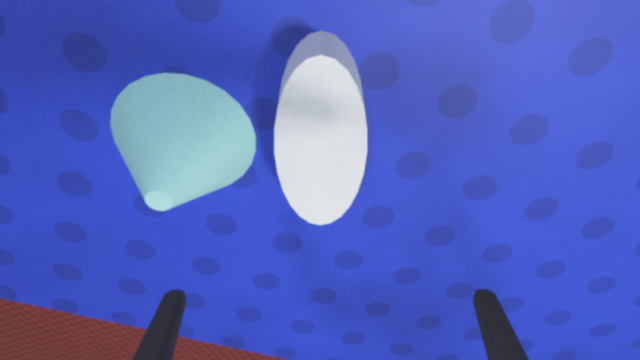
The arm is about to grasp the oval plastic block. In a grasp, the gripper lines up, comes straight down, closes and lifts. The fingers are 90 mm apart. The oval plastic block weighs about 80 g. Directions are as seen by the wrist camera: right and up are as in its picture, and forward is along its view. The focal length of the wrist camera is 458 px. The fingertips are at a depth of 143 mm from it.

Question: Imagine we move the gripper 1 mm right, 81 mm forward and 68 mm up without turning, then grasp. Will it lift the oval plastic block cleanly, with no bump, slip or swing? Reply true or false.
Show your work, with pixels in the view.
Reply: Open fingertips: (236, 115) and (420, 114)
Their height above the table: 12 mm
Way in: clear.
The fingers overlap it by 14 mm from their tips.
Width at the pads: 42 mm
Once gripped, the pads press on it head-on.
Weight: about 80 g
Center of mass: (320, 137), 13 mm horizontally from the middle of where it's gripped
The pads can hold that.
Answer: true

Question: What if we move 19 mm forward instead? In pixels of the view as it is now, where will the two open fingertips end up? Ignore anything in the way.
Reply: (201, 282) and (455, 282)
